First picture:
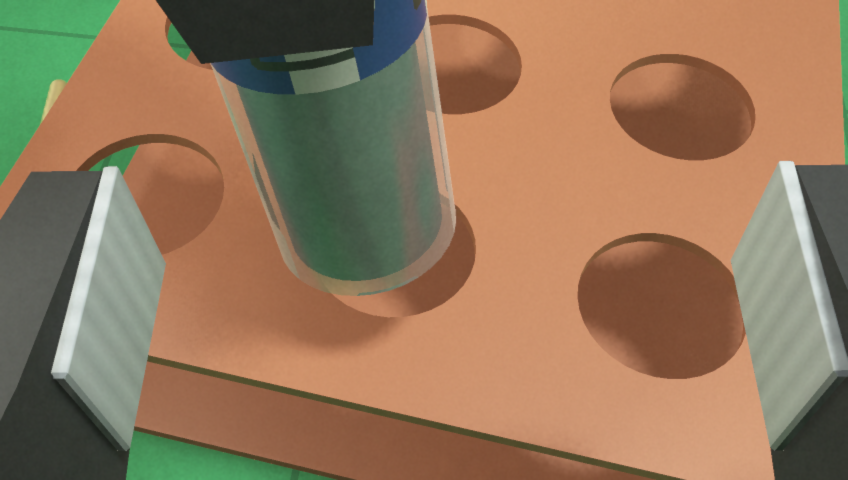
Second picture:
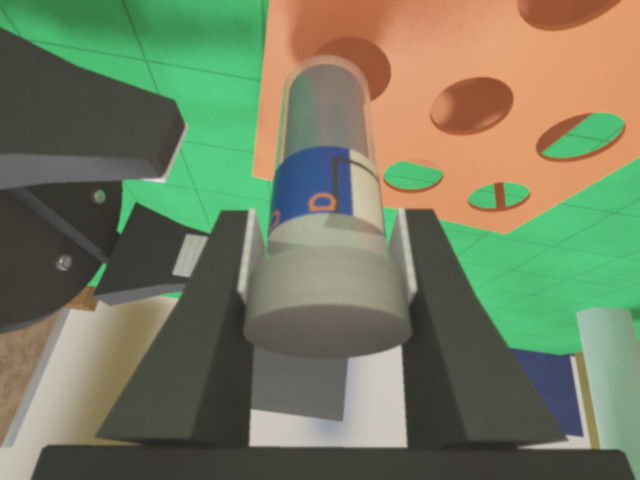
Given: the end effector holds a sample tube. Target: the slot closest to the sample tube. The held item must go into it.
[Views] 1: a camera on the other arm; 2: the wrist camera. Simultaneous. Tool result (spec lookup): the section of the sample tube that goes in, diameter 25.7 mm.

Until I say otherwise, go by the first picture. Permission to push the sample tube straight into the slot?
Not yet. Tilt the sample tube's back end 8 deg to the right and 7 deg nearer to the camera, pivoting on its tip. Shift the sample tube 3.9 mm to the right and 6.1 mm further from the camera. Then guide it straight in.
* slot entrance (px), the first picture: (394, 246)
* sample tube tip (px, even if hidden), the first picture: (367, 229)
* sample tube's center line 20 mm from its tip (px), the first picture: (341, 125)
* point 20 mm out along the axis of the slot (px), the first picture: (393, 166)
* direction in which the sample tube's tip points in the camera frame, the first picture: [0.12, 0.65, 0.75]
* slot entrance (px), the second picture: (349, 75)
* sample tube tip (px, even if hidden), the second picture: (325, 95)
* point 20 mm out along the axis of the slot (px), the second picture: (344, 122)
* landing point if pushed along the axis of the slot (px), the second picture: (330, 63)
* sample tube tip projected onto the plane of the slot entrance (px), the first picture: (370, 279)
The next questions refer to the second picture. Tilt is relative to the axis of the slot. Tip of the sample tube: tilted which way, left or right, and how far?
6° to the left
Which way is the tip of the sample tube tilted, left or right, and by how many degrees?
Left, 6 degrees
